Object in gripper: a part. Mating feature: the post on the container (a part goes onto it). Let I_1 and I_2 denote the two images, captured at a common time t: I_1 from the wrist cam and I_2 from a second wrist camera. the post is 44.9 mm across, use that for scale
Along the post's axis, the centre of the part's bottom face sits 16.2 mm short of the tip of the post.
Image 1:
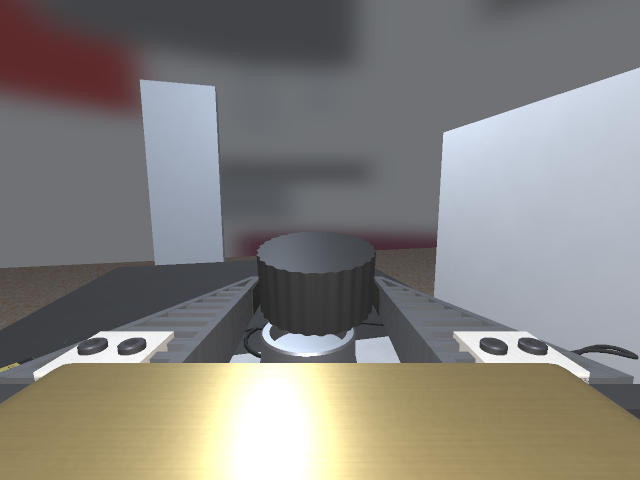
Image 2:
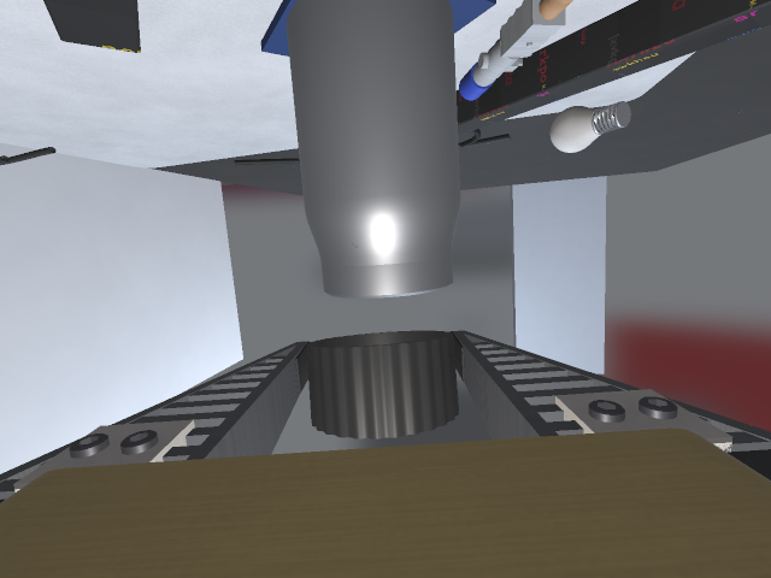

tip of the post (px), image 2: (388, 287)
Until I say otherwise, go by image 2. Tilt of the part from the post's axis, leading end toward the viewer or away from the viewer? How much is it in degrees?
10.5° away
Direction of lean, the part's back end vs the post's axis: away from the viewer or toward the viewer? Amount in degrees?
10.5° toward
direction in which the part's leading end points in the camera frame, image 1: [0.00, 0.95, 0.32]
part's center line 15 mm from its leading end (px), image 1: (316, 270)
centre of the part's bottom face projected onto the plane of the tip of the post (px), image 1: (316, 335)
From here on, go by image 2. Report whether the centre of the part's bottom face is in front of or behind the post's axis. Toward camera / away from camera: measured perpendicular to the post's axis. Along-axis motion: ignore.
in front
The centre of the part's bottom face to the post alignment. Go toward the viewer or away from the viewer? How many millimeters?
6.5 mm away
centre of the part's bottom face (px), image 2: (379, 337)
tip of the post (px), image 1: (308, 329)
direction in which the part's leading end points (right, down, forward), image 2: [-0.07, -1.00, 0.04]
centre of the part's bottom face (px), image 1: (316, 301)
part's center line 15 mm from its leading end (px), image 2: (383, 382)
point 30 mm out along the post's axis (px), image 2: (394, 369)
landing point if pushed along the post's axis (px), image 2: (376, 290)
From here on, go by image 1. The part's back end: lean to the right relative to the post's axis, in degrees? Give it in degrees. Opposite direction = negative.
-0.4
